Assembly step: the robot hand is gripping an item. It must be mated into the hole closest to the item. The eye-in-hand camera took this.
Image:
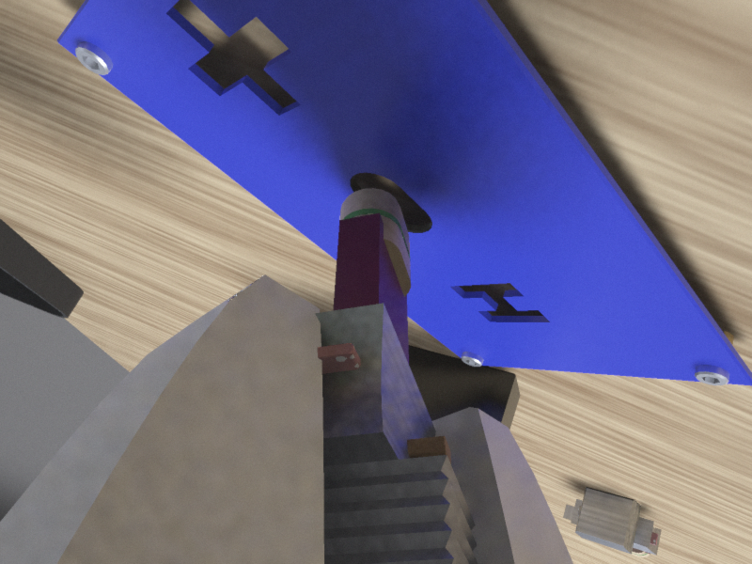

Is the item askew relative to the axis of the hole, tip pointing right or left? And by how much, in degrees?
Left, 17 deg
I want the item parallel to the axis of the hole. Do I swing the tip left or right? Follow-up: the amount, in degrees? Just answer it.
Right, 17 deg
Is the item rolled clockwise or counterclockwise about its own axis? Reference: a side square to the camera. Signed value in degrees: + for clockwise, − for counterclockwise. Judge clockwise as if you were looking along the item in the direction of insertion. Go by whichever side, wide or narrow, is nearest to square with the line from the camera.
-15
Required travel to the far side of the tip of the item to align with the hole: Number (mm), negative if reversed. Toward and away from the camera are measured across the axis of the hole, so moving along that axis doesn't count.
+2
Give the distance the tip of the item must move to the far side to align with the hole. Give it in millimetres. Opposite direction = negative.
+2
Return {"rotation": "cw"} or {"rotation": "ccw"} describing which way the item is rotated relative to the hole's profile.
{"rotation": "cw"}
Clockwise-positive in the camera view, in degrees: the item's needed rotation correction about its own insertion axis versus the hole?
-27°
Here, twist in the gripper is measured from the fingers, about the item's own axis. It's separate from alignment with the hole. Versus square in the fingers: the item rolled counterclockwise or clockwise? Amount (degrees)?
Clockwise, 27 deg
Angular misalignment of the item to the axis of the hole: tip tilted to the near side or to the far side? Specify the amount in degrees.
Far side, 20 deg
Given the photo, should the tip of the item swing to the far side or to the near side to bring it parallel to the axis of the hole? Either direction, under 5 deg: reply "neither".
Near side
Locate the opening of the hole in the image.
(391, 204)
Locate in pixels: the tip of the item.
(375, 223)
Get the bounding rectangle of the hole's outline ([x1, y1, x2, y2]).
[351, 174, 430, 232]
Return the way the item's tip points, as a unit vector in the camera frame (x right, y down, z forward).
[0.01, -0.77, 0.64]
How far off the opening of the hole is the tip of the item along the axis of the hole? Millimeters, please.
5 mm
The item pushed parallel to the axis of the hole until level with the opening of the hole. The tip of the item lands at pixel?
(388, 196)
